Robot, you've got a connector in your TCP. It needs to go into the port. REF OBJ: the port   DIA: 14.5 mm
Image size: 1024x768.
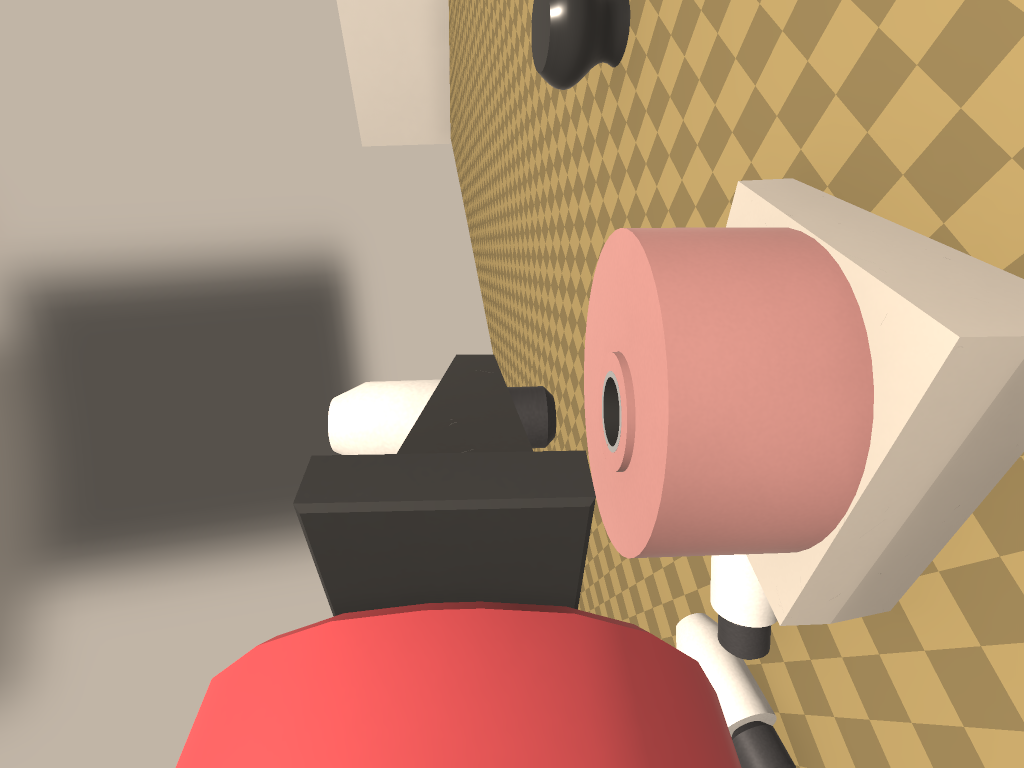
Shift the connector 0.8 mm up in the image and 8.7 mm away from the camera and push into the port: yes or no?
No. That move goes the wrong way. Move the connector 0.8 mm up in the image and 8.7 mm towards the camera. Then slide it straight in.
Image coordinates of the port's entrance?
[611, 411]
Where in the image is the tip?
[553, 416]
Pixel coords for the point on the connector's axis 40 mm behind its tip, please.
[372, 423]
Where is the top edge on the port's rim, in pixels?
[609, 377]
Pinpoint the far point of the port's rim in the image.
[603, 411]
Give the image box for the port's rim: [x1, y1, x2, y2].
[603, 377, 619, 446]
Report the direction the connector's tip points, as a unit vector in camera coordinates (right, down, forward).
[1.00, -0.03, 0.07]
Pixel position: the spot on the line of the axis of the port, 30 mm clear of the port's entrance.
[466, 414]
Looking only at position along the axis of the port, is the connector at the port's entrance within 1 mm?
no
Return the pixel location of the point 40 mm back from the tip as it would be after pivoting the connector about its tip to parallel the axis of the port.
[372, 420]
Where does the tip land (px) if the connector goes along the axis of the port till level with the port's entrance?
[602, 415]
